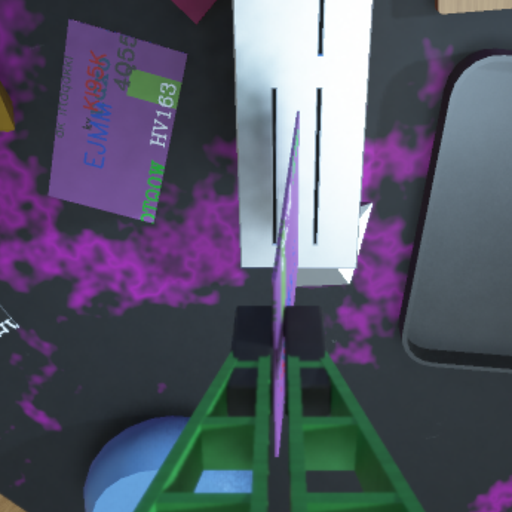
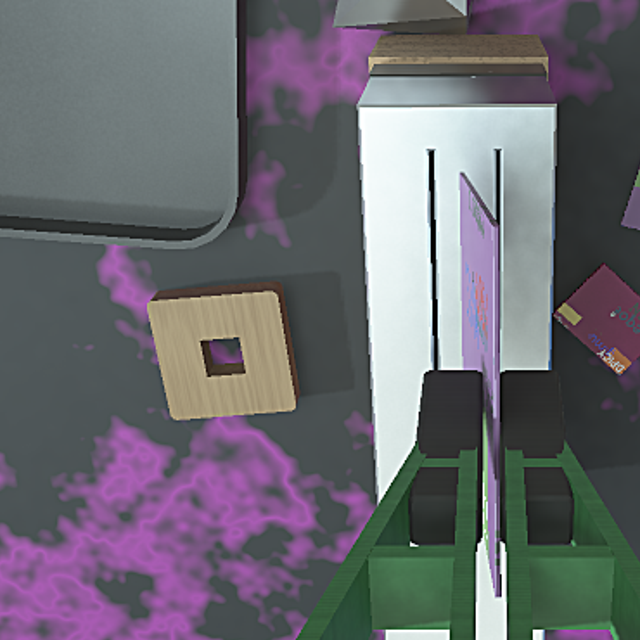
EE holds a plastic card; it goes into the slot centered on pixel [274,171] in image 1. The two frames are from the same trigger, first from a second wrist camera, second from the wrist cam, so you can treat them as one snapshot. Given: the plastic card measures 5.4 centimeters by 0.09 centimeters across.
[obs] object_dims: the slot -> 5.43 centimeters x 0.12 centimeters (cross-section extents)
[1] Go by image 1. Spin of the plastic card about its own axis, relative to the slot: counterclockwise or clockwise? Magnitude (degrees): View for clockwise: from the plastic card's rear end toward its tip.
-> 0°

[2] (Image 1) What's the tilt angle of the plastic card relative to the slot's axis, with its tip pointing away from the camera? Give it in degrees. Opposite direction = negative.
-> -8

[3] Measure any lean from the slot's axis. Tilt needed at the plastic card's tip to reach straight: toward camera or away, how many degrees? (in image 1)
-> Away, 8°

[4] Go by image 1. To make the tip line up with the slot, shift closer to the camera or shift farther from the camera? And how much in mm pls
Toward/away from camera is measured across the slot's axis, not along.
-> 0.3 mm farther

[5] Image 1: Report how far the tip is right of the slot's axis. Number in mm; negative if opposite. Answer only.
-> 7.8
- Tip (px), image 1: [297, 192]
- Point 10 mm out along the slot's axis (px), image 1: [273, 180]
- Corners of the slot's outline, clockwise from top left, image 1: [272, 92], [276, 92], [276, 241], [273, 241]
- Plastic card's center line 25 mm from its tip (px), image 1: [292, 234]
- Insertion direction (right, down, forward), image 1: [0.02, -0.52, 0.85]
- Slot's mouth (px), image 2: [497, 270]
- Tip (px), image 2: [463, 301]
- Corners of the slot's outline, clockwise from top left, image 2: [495, 156], [500, 156], [500, 375], [495, 375]
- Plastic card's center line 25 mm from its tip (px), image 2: [470, 327]
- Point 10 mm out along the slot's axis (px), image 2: [499, 284]
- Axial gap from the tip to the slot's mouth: 21.2 mm
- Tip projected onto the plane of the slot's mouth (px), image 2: [463, 270]
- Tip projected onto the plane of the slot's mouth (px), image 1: [297, 171]
